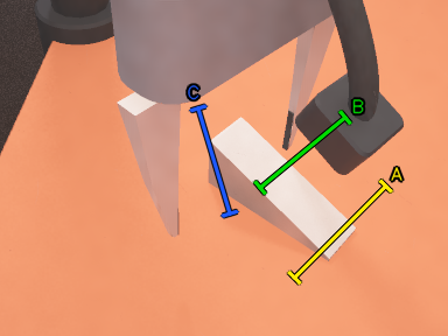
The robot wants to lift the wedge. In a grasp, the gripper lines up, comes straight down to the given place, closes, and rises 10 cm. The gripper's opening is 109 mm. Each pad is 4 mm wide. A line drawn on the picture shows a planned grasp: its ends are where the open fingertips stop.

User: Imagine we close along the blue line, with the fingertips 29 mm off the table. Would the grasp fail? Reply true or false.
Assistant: true
